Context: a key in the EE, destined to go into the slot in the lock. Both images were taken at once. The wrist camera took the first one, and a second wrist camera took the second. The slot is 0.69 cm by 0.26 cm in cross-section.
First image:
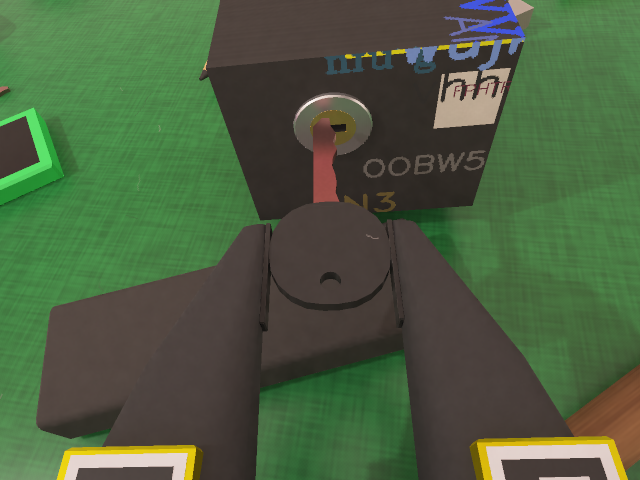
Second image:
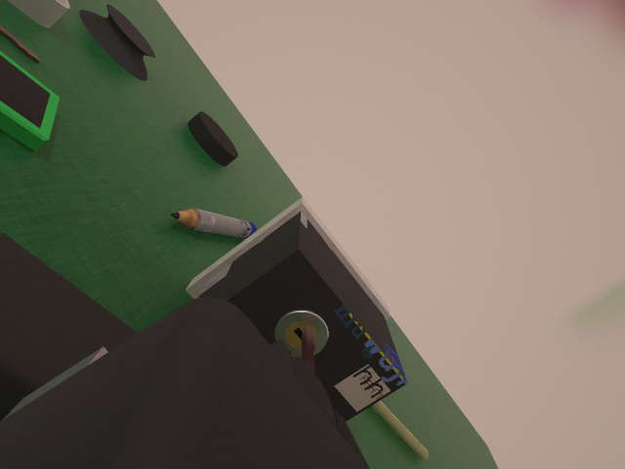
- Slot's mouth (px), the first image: [333, 128]
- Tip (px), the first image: [325, 121]
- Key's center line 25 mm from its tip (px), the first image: [327, 198]
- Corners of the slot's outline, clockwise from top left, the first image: [319, 125], [345, 123], [346, 131], [320, 133]
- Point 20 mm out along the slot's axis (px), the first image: [335, 186]
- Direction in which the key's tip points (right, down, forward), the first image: [-0.01, -0.83, 0.55]
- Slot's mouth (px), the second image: [301, 335]
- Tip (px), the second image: [309, 328]
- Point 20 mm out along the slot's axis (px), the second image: [300, 366]
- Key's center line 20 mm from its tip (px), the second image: [309, 359]
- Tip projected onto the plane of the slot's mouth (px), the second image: [309, 325]
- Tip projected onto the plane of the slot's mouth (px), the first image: [325, 114]

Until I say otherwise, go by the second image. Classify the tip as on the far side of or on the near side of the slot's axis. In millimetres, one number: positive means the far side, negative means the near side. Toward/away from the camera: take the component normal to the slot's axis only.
-4

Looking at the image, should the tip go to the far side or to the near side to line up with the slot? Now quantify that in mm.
Far side, 4 mm

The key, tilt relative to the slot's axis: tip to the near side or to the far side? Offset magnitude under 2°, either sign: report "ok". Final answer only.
ok

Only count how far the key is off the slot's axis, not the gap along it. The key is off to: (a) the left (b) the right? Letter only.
b

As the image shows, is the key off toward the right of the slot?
Yes

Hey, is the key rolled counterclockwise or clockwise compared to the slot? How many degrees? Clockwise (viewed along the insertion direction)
Clockwise, 4°
